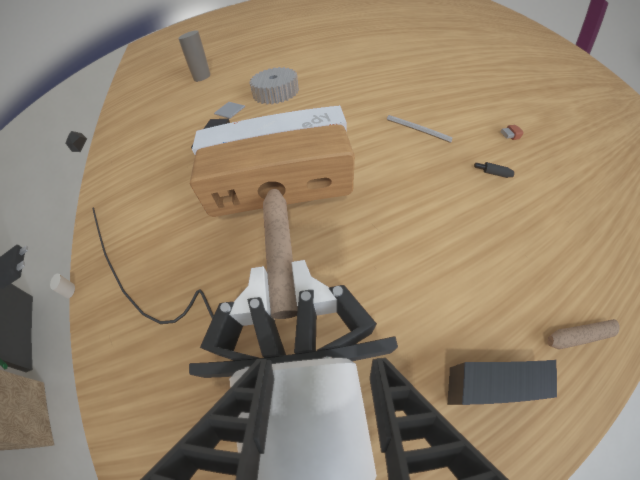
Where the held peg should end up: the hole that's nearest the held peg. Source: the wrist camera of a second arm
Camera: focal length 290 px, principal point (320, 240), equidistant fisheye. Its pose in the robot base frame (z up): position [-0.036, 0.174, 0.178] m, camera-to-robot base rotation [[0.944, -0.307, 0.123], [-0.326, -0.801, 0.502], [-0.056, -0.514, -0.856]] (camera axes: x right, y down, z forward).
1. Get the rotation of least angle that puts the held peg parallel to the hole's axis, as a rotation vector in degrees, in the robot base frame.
[-1, 0, 0]
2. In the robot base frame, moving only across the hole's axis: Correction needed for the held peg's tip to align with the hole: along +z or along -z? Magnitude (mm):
1.0 mm +z
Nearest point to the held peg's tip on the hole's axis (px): (271, 192)
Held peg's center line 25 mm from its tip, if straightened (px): (276, 224)
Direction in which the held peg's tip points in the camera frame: [-0.15, -0.85, 0.51]
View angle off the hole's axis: 48 degrees
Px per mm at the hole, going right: 1.6
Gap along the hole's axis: 1.1 mm
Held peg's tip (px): (273, 192)
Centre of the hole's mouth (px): (271, 191)
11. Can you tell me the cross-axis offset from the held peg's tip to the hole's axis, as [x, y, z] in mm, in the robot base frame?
[-1.2, 0.2, 1.0]
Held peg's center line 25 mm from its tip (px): (276, 224)
